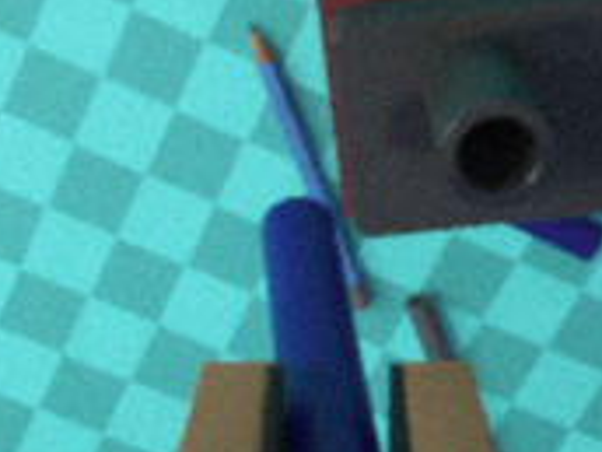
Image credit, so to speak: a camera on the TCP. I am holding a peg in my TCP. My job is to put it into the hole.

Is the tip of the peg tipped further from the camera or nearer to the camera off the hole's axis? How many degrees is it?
nearer, 10°

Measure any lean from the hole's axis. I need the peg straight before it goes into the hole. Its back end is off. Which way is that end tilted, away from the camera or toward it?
Away from the camera.

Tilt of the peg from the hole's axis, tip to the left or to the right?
left

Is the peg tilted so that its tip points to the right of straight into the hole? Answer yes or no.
no

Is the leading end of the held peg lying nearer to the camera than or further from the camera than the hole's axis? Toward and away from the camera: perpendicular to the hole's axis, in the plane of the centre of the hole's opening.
further
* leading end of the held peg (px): (297, 227)
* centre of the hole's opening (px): (498, 156)
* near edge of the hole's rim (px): (495, 117)
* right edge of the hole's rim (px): (539, 151)
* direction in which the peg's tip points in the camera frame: [-0.12, -0.50, 0.86]
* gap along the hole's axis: 3 mm
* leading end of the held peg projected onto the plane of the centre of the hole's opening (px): (297, 219)
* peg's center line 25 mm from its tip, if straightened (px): (292, 292)
